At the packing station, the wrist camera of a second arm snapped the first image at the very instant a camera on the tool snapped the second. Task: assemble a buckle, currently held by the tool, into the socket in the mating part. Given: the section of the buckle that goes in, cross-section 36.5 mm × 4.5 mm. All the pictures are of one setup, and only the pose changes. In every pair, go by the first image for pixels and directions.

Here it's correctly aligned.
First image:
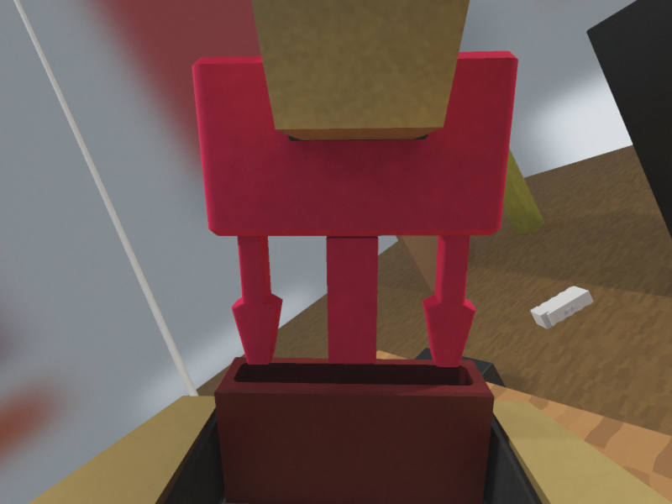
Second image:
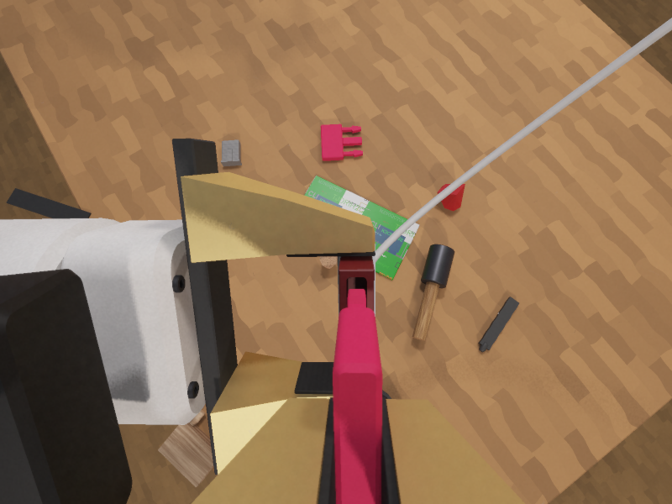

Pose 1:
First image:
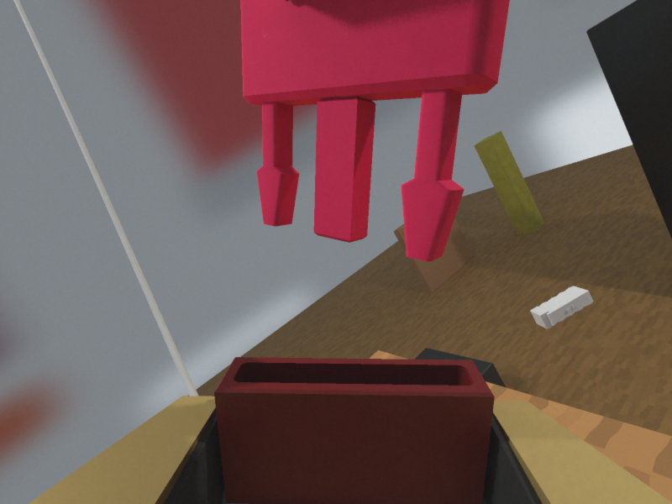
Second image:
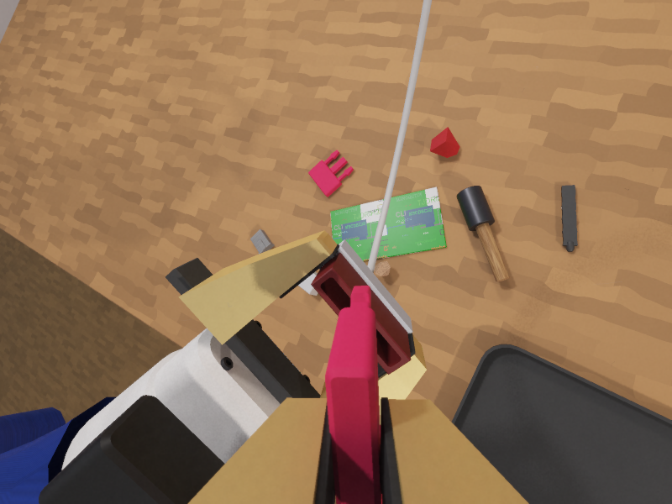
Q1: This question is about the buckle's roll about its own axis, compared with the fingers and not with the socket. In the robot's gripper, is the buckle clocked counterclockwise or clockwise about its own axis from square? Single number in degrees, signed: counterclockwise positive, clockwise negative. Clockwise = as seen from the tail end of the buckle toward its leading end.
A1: 2.6
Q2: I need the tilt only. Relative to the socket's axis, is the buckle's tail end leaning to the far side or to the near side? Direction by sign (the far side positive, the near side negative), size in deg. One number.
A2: -0.6
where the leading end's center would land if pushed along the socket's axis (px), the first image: [341, 357]

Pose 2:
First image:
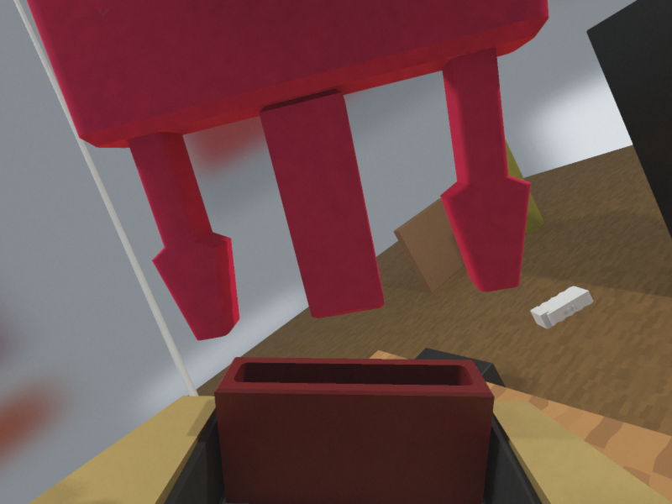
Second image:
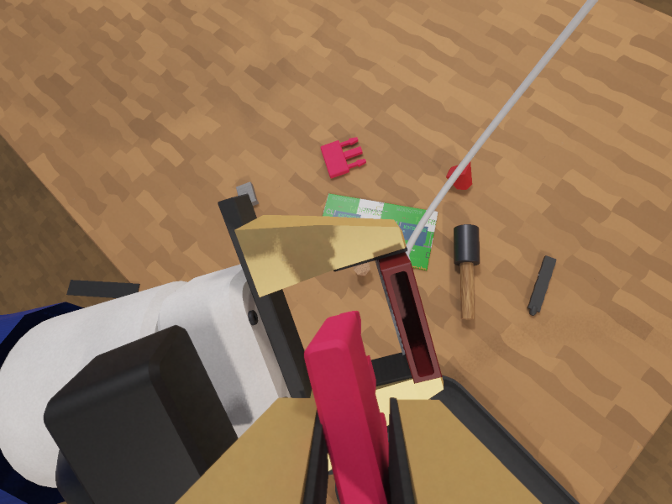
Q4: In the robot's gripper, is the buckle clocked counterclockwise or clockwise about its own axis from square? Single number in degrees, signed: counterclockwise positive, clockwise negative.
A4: 13.5
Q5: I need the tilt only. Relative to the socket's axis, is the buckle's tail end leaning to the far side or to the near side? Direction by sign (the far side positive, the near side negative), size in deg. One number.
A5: -0.4
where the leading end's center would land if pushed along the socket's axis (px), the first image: [349, 454]

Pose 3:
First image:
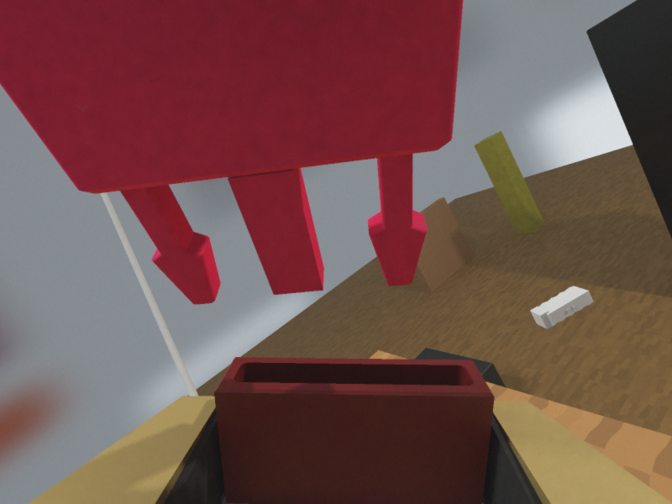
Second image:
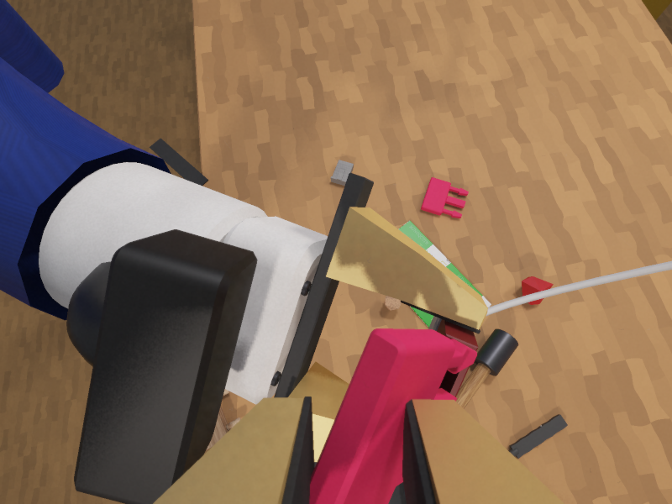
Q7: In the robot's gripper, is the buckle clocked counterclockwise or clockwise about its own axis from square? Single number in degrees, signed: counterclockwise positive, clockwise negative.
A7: -27.7
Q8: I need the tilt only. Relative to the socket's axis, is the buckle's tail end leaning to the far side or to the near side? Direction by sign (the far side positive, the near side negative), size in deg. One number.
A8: -27.8
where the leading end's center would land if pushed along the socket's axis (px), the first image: [303, 375]

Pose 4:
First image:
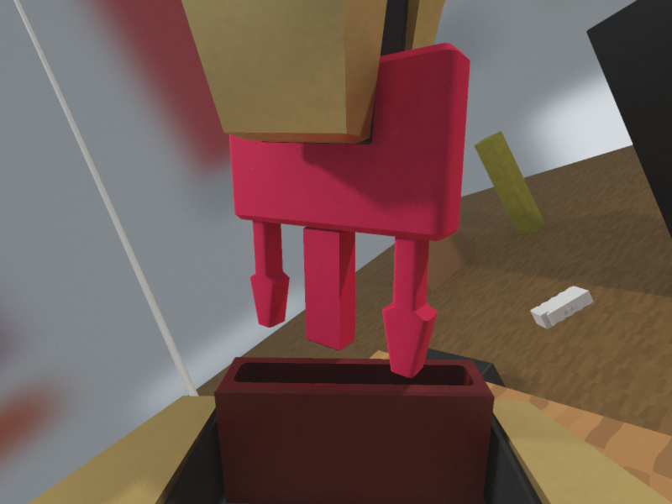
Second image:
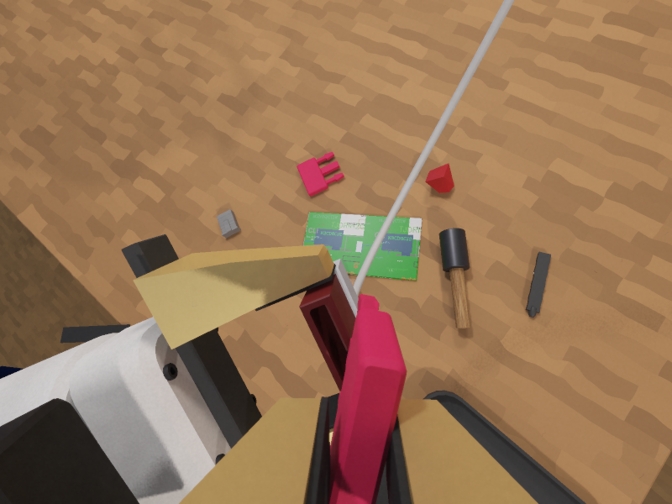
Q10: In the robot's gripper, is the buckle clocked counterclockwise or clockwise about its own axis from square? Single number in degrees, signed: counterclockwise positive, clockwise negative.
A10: -11.2
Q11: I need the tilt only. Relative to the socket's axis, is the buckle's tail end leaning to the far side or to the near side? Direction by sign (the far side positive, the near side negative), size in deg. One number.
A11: 1.8
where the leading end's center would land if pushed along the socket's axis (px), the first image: [330, 355]
